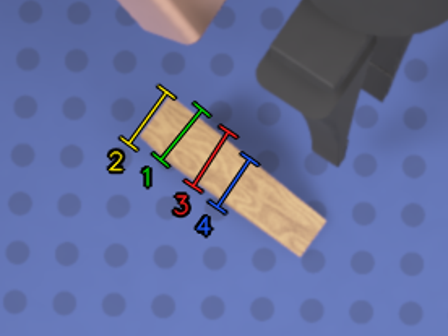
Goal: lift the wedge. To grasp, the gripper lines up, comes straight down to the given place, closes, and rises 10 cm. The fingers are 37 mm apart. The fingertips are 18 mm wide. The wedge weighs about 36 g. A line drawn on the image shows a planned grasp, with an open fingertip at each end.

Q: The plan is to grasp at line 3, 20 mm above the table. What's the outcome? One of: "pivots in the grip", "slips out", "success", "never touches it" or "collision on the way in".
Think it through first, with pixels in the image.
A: Open fingertips: (193, 186) and (228, 131)
Way in: clear.
The fingers overlap it by 13 mm from their tips.
Width at the pads: 27 mm
Once gripped, the pads press on it head-on.
Weight: about 36 g
Center of mass: (220, 170), 7 mm horizontally from the middle of where it's gripped
The pads can hold that.
Answer: success
